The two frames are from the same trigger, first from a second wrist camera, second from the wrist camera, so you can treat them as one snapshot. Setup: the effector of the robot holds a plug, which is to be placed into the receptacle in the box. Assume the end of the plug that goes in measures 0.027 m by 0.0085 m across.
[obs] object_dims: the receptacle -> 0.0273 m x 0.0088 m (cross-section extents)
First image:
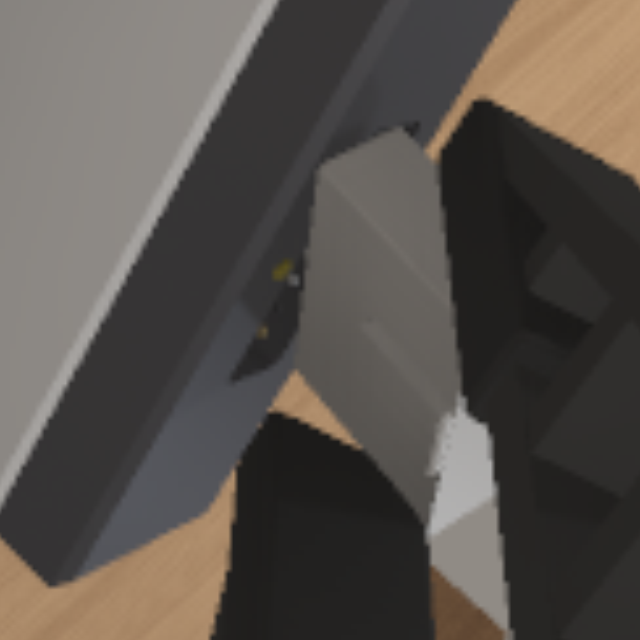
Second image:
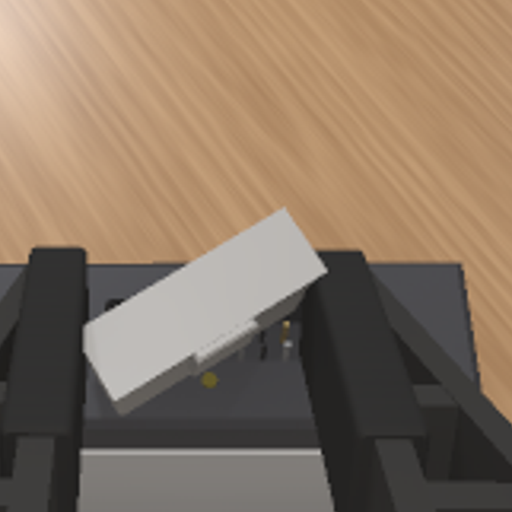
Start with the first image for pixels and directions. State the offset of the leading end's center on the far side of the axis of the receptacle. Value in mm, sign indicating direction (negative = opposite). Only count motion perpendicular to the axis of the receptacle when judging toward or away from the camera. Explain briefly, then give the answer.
The first image: leading end at [343, 252], receptacle at [323, 254]
The second image: leading end at [192, 334], receptacle at [208, 328]
Let g be the gap along the axis, d the offset away from the first image's camera, and s the offset downward in the first image
s ≈ -1.2 mm
In the first image it looks 1.2 mm out along the axis: 0.95 g + 0.31 d = 1.2
In the second image it looks -0.8 mm out along the axis: 0.4 g + 0.86 d - 0.32 s = -0.8
Solving: g = 2.0 mm, d = -2.3 mm
Answer: -2.3

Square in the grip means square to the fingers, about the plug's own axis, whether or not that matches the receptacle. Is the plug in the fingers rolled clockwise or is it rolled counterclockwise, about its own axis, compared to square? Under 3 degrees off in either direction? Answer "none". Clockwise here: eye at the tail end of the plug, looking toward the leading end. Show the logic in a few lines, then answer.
Across its leading end, its midline runs from [302, 273] to [382, 232]
Square in the fingers, that would run from [310, 253] to [373, 251]
So it's rolled about 32° counterclockwise
Answer: Counterclockwise

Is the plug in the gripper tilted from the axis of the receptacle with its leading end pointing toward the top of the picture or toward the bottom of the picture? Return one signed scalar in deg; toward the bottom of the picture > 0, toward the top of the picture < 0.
-7

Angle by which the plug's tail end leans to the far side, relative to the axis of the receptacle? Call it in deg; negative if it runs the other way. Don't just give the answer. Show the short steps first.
If it were straight, the plug would be seen about 72° from end-on
It's seen about 62° from end-on
Its tail end leans 72 - 62 = 10° to the near side, so its leading end points to the far side
Answer: -10

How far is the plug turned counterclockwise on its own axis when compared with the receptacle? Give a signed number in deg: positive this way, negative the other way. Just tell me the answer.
32

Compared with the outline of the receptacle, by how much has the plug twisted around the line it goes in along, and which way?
Anticlockwise, 32°.

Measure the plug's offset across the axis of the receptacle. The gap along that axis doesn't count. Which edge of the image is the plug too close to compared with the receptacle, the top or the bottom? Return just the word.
top

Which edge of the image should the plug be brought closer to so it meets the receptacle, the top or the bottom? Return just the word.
bottom
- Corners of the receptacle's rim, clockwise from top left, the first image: [375, 131], [423, 121], [277, 364], [224, 386]
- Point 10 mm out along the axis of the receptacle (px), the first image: [410, 327]
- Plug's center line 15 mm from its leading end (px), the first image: [454, 375]
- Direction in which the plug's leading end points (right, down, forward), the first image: [-0.60, -0.61, 0.52]
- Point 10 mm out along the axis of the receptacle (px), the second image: [210, 296]
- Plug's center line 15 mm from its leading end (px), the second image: [199, 310]
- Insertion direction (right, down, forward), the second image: [0.02, 0.53, 0.85]
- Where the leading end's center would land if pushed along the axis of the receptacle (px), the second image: [192, 340]
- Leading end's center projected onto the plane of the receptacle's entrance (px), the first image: [325, 238]

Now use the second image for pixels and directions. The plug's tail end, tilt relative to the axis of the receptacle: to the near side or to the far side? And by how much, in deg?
Near side, 12 degrees
